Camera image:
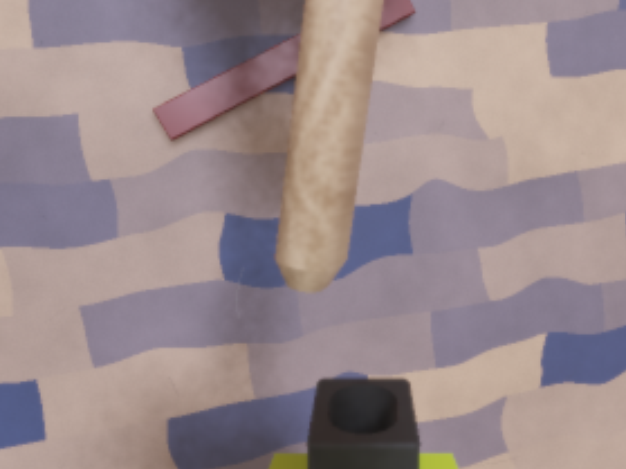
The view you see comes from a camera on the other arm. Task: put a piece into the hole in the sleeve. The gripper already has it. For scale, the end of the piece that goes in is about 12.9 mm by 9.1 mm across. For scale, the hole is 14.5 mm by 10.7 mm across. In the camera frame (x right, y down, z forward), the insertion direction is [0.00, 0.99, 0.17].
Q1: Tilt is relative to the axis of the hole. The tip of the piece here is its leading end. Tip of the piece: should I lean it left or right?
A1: Right.

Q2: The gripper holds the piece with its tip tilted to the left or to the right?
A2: The tip is tilted to the left.

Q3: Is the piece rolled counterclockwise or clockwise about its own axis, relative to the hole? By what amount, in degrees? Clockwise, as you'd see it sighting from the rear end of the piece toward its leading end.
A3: Clockwise, 17°

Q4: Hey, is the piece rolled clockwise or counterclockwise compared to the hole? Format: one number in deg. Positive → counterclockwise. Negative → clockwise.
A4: -17

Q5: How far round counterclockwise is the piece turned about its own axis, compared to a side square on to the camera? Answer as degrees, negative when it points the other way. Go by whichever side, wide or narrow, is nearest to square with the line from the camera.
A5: -20

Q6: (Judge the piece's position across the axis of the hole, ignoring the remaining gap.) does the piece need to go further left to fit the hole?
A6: no
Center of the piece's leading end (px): (308, 283)
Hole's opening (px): (363, 407)
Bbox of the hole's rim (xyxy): [328, 384, 398, 434]
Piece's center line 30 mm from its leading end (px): (335, 77)
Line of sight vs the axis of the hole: 60°
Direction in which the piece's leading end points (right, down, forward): [-0.14, 0.97, 0.18]
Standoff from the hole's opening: 20 mm
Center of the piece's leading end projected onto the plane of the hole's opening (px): (310, 407)
